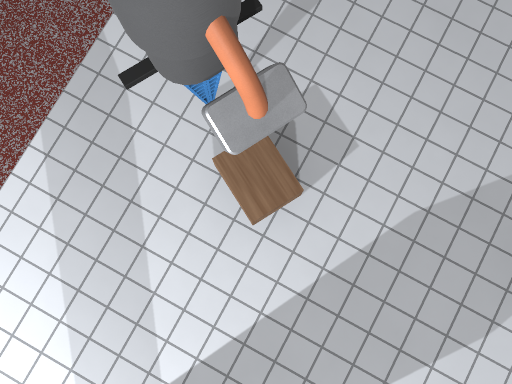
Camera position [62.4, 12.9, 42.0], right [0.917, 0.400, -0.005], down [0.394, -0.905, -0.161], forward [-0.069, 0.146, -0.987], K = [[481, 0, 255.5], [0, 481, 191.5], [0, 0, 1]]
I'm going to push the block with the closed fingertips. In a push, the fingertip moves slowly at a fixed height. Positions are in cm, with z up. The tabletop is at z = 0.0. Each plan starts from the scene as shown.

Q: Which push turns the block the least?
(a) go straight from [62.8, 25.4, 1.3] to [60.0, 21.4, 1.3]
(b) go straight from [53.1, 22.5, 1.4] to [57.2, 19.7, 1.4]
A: (a)
